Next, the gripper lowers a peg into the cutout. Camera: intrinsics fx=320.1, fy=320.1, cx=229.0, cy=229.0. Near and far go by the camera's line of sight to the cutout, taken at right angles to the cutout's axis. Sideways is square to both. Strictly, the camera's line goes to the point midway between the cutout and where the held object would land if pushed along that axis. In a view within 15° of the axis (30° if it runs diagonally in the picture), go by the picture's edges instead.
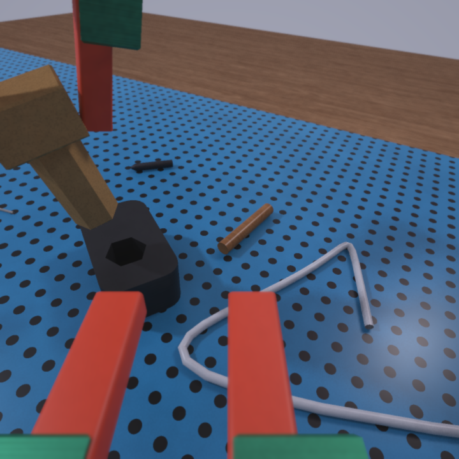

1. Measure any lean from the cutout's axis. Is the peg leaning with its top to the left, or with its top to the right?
Top to the left
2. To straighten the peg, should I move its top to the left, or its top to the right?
Top to the right
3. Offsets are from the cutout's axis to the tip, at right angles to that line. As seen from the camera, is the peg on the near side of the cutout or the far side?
far
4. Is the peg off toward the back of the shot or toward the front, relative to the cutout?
Toward the back
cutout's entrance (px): (126, 251)
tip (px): (97, 214)
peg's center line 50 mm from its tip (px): (44, 135)
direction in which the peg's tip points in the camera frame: [0.18, 0.67, 0.72]
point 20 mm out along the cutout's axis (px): (120, 226)
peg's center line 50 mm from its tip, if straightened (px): (73, 128)
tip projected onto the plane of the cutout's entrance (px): (107, 248)
